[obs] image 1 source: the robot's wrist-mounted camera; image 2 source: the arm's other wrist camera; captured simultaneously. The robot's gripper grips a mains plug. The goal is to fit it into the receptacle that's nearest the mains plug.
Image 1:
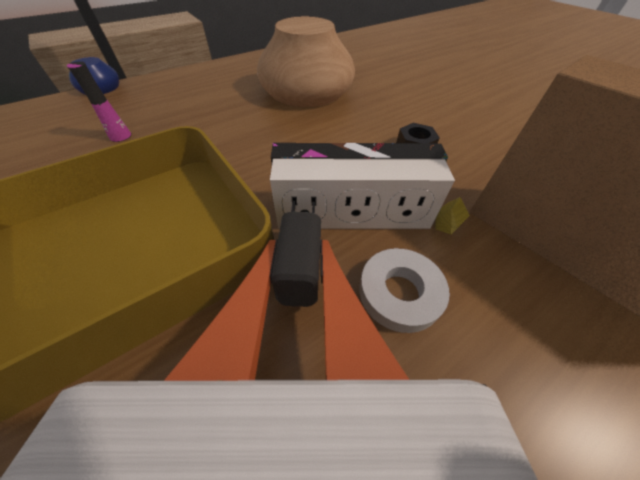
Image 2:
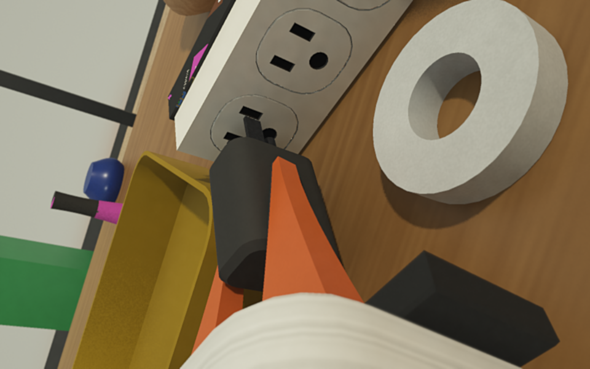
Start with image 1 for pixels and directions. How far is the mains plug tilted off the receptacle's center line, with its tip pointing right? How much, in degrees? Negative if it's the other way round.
+3

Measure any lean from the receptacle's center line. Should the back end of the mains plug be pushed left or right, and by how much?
Right, 3°

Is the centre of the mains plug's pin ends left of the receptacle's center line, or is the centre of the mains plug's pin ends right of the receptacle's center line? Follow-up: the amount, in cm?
0.0 cm
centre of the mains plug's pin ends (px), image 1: (304, 210)
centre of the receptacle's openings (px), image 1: (304, 206)
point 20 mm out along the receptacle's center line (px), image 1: (303, 229)
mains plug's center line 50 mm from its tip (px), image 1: (297, 276)
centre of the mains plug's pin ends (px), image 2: (255, 136)
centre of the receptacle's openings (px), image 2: (254, 130)
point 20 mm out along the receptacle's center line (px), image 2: (263, 165)
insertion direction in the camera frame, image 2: [-0.21, -0.70, 0.68]
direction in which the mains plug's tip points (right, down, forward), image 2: [-0.19, -0.73, 0.66]
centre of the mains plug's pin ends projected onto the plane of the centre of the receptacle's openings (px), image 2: (253, 130)
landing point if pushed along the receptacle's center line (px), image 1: (304, 206)

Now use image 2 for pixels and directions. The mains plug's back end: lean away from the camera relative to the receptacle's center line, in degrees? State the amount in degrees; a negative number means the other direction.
+2

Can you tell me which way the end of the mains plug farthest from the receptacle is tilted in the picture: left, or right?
Left

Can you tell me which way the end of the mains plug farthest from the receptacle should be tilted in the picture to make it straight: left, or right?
Right
